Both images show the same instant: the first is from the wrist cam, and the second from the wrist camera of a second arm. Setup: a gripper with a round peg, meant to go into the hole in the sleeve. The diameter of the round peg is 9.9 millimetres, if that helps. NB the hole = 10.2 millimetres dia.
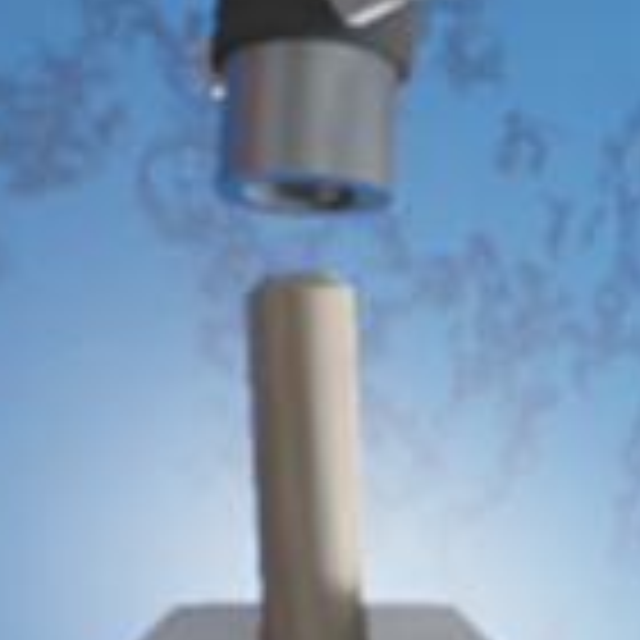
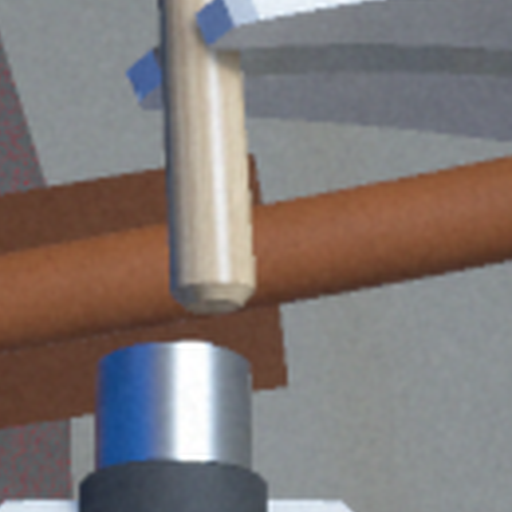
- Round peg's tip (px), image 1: (297, 273)
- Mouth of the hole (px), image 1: (303, 195)
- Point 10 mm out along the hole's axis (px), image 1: (297, 296)
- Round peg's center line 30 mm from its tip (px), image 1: (311, 598)
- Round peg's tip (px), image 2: (213, 306)
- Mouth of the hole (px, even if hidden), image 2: (173, 369)
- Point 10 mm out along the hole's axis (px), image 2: (173, 287)
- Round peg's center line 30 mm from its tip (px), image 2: (201, 73)
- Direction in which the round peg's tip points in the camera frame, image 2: [0.04, 0.99, -0.11]
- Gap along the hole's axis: 8.9 mm
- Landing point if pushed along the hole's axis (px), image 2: (214, 378)
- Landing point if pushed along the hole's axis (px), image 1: (302, 180)
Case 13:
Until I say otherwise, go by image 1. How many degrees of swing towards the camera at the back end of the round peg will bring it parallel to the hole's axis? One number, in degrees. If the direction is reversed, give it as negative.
6
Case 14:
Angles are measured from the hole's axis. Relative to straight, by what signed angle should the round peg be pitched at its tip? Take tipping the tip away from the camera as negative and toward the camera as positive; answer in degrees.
-6°
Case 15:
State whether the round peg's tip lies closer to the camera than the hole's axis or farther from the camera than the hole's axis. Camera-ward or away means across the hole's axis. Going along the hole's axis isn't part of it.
Closer
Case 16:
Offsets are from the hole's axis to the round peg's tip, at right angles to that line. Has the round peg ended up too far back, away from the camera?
No
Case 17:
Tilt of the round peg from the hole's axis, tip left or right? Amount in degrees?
Left, 6°
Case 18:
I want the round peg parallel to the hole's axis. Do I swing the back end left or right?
Left
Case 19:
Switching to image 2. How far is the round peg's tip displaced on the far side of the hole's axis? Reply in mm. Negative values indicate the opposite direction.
3.1
